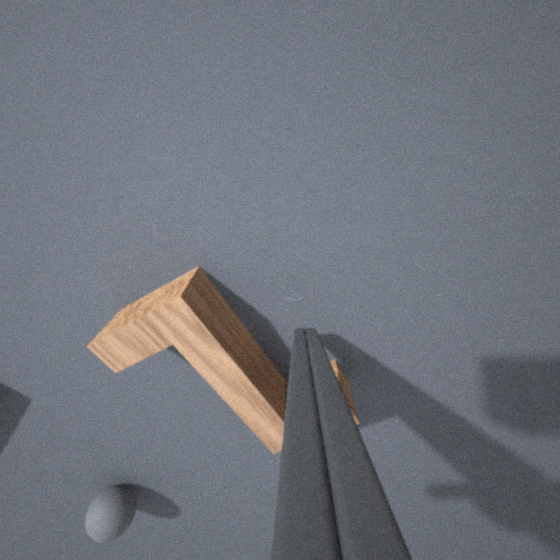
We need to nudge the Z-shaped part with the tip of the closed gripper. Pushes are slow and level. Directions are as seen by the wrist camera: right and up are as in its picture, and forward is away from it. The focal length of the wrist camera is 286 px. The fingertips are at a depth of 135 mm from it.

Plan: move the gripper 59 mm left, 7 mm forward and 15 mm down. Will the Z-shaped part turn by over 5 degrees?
Yes.
